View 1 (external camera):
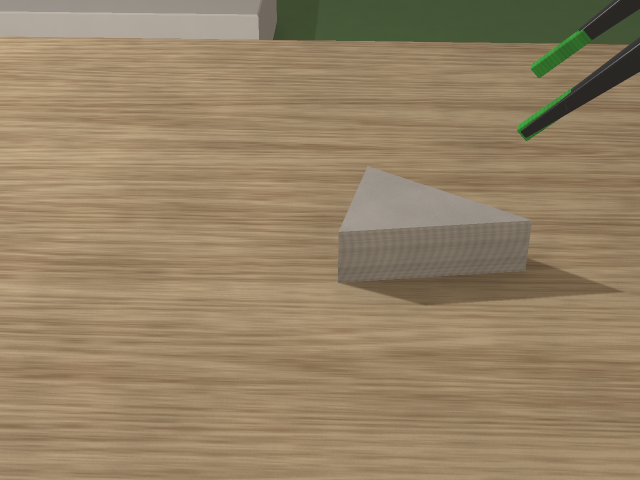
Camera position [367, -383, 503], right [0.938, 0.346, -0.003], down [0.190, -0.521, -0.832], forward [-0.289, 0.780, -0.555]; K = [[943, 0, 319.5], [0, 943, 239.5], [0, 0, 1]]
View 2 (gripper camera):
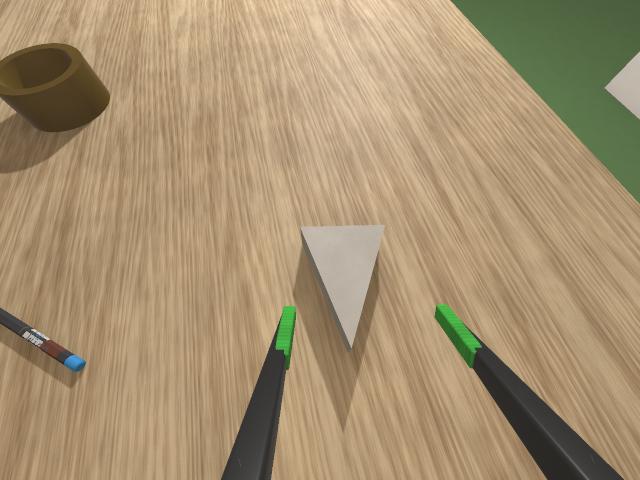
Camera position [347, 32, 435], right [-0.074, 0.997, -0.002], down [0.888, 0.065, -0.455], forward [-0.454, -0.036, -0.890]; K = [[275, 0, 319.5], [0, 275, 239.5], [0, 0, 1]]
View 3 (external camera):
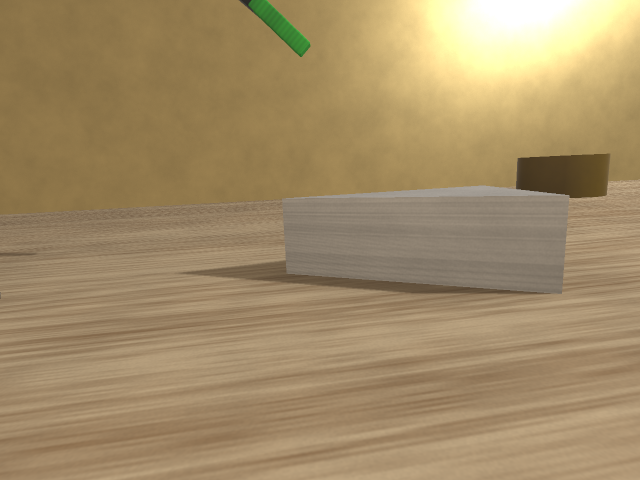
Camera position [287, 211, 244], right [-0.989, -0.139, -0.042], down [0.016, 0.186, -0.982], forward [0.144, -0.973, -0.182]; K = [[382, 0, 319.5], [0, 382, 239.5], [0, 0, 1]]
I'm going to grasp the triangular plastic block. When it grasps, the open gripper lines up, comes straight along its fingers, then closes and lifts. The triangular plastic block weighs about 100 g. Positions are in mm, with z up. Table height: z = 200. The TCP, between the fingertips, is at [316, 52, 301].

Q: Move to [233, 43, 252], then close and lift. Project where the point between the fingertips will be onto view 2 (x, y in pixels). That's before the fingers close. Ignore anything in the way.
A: [344, 218]

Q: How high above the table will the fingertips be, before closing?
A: 52 mm

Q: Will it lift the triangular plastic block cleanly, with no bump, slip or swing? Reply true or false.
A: false

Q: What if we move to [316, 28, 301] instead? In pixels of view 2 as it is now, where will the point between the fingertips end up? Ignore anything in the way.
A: [316, 308]

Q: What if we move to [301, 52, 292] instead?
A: [362, 286]
